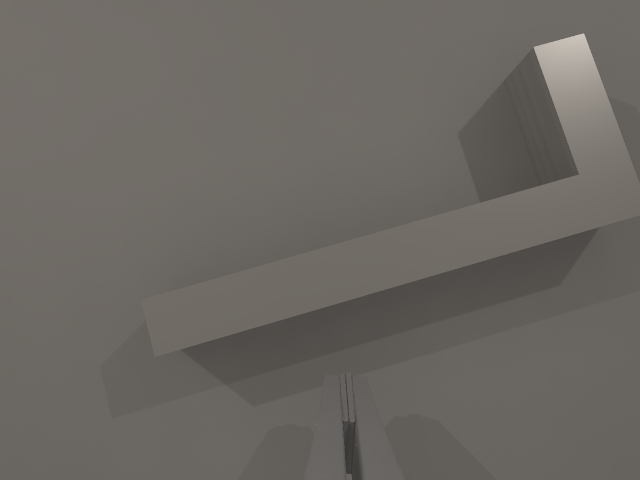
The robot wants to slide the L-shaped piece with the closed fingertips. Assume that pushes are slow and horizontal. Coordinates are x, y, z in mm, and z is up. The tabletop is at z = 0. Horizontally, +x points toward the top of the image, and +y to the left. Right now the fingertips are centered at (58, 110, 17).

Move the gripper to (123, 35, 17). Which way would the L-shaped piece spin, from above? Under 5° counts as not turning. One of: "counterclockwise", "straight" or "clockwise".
counterclockwise
